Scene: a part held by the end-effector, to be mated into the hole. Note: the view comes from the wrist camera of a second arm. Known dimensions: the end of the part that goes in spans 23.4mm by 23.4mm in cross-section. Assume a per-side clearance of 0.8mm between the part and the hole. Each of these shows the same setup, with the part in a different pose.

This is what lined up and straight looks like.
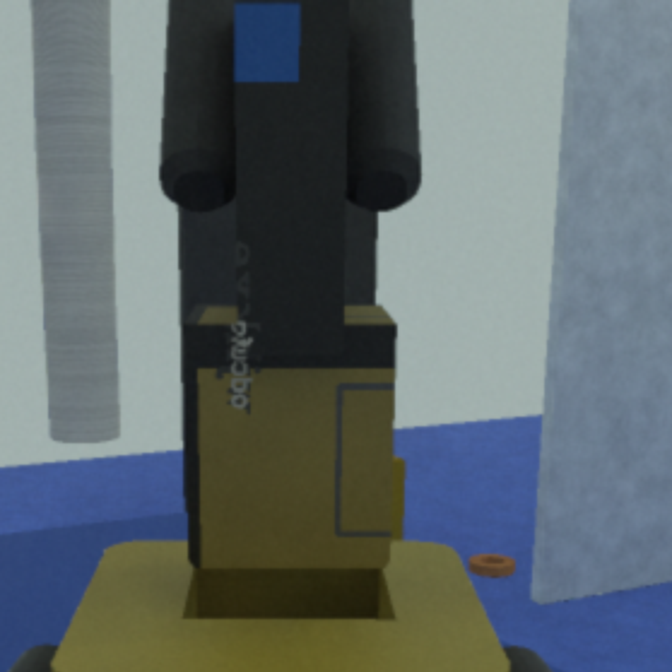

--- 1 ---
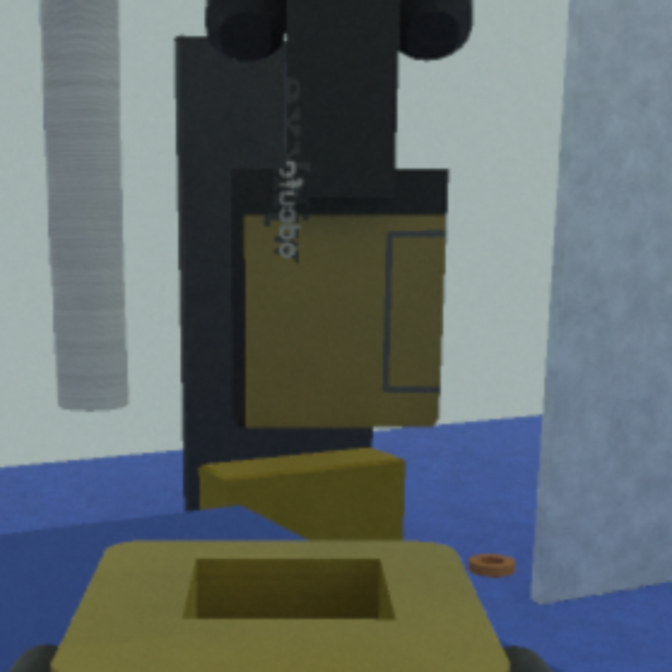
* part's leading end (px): (331,411)
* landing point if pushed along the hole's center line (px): (329,582)

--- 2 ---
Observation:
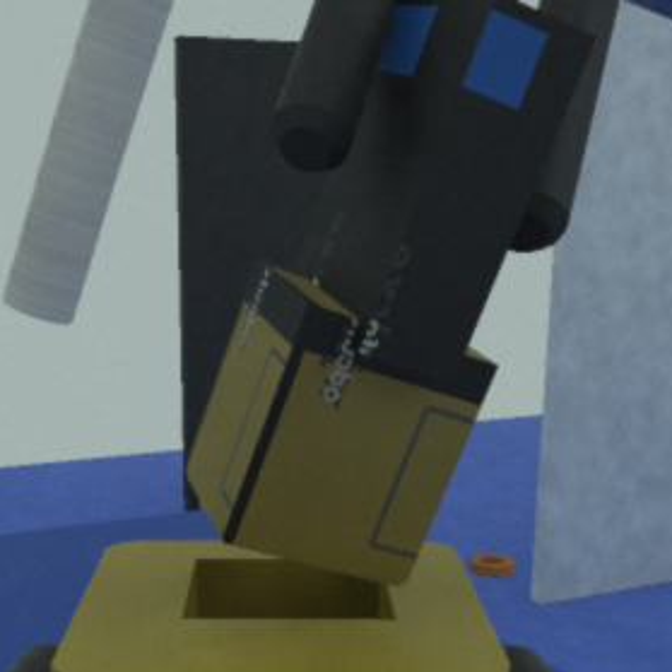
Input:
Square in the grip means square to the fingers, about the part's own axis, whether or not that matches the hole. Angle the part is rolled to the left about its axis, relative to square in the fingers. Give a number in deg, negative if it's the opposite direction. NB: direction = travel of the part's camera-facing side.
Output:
-16
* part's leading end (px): (287,529)
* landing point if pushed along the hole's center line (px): (287,593)

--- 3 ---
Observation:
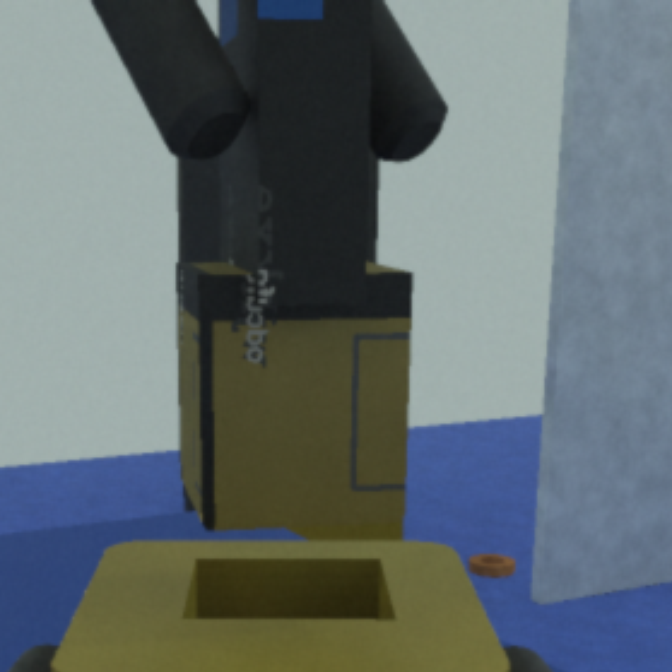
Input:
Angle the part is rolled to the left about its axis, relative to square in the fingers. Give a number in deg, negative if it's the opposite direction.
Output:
31
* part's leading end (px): (286,503)
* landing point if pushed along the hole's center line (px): (285,592)

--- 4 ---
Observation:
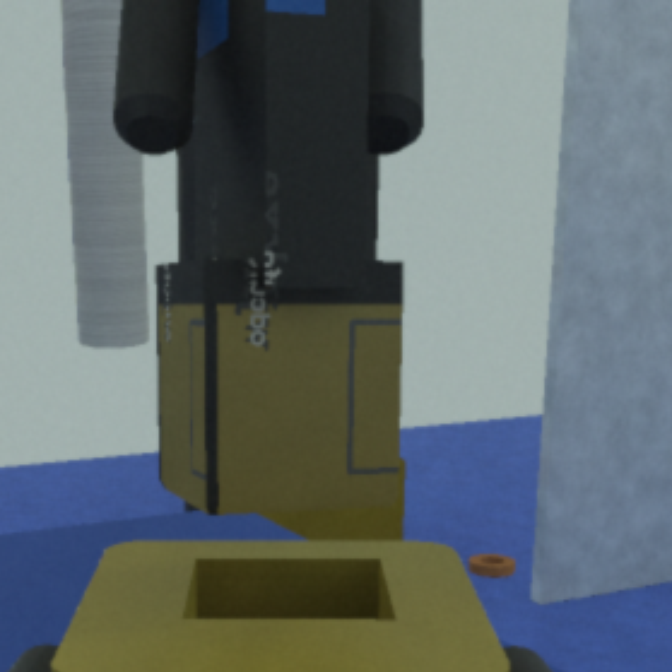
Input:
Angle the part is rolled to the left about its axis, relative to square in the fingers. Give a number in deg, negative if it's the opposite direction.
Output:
-20
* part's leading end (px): (273,497)
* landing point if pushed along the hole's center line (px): (273,586)

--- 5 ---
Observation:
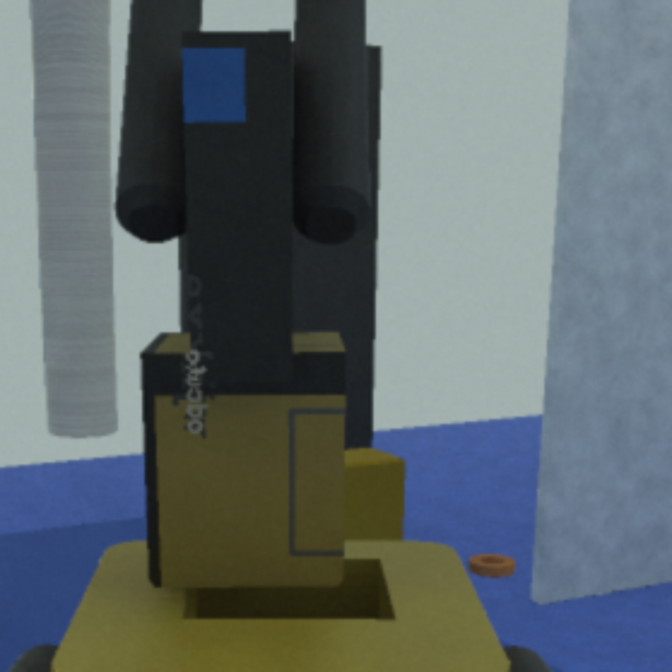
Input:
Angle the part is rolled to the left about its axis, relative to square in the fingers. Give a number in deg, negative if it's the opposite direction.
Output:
0
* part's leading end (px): (249,561)
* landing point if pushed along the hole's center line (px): (249,576)

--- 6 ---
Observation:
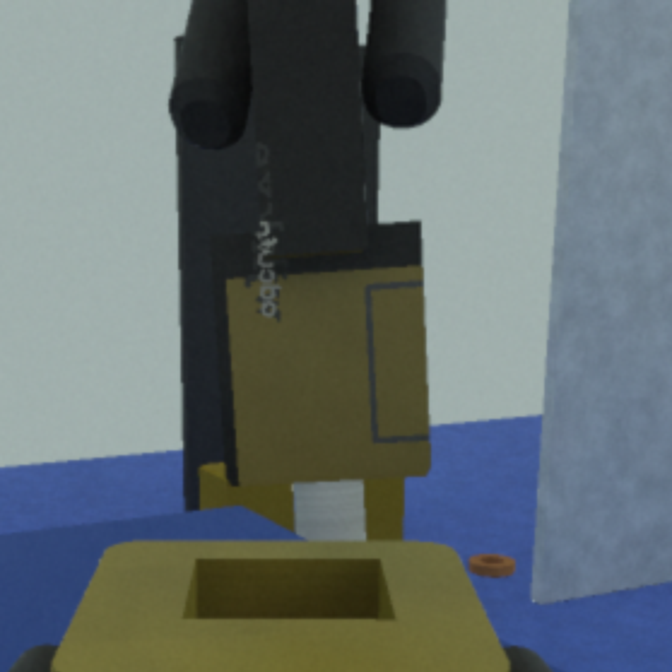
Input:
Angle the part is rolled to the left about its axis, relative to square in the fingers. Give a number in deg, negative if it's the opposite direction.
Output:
-9
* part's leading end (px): (331,475)
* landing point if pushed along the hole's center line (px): (330,587)

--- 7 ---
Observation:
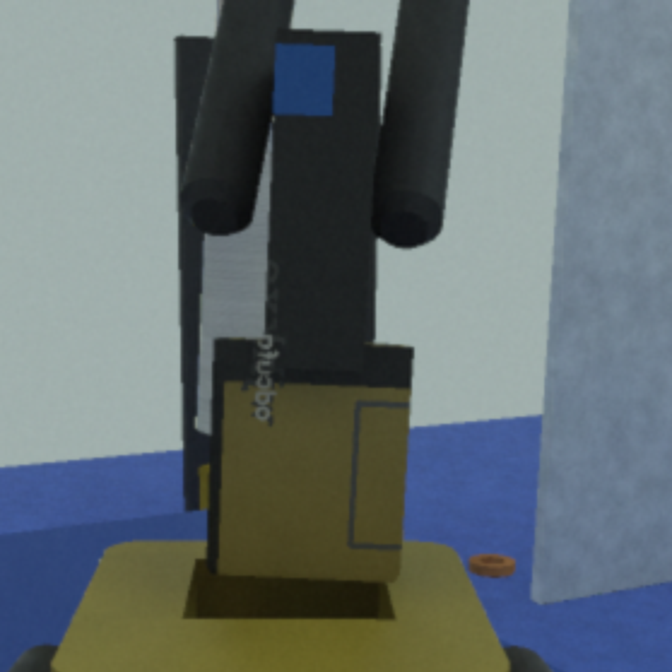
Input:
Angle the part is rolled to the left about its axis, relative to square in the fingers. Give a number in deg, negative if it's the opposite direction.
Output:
-8
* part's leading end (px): (301,561)
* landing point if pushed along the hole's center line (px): (301,574)
